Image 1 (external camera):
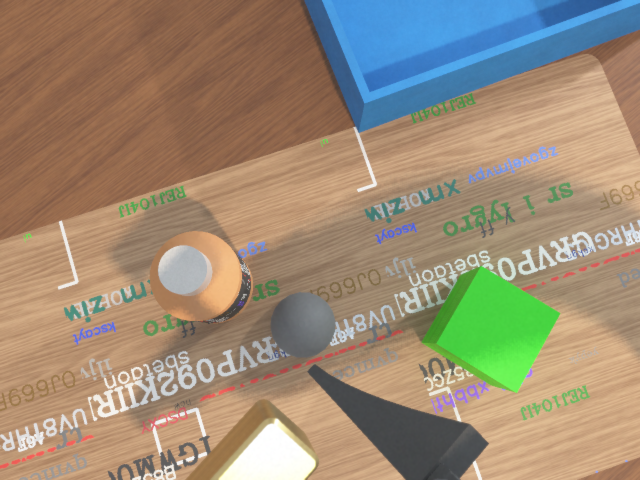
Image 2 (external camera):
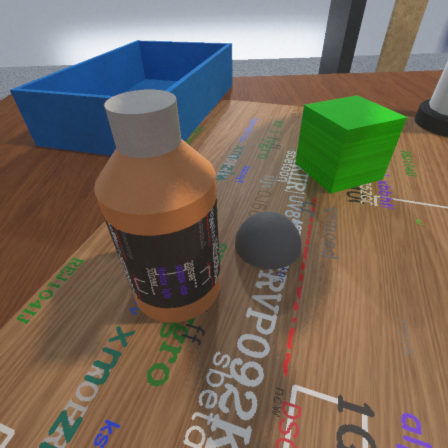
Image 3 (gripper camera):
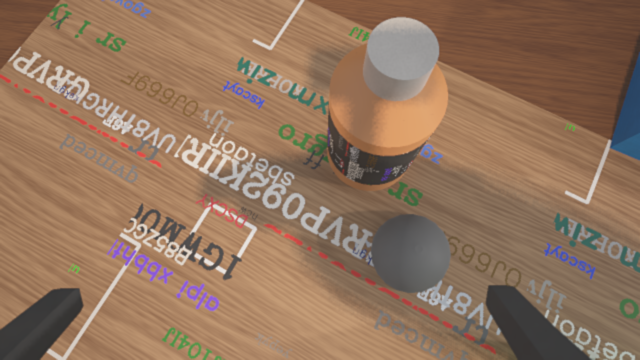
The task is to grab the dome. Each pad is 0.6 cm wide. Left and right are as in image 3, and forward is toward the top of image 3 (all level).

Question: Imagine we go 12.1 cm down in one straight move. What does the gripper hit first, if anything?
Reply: Nothing
